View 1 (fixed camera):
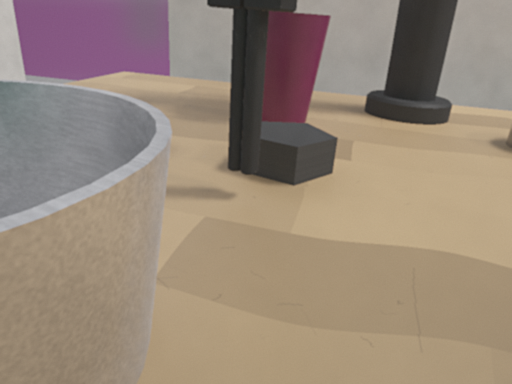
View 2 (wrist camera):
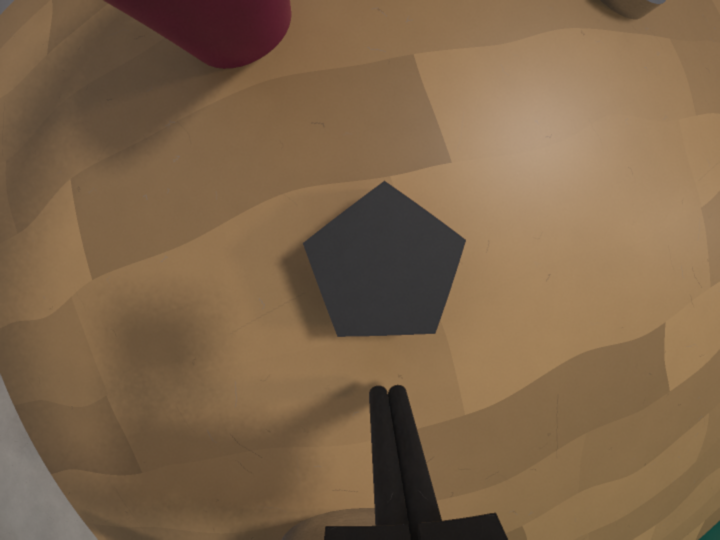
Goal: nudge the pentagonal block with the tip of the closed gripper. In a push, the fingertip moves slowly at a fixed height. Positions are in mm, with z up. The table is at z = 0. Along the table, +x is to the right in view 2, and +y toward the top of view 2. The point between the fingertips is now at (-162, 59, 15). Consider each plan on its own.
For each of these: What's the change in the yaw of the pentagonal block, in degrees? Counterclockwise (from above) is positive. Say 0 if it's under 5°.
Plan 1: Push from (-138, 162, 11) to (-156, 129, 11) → 0
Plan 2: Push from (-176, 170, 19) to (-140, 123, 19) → -42
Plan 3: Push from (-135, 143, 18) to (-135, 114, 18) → -27
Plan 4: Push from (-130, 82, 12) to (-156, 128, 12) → 23
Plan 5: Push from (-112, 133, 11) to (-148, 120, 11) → 0
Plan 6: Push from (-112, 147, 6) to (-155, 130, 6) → 13
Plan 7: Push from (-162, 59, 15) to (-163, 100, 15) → 0
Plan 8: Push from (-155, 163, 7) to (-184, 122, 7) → 37
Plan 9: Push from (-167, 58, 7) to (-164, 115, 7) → 0
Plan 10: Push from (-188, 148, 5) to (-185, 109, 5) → 36
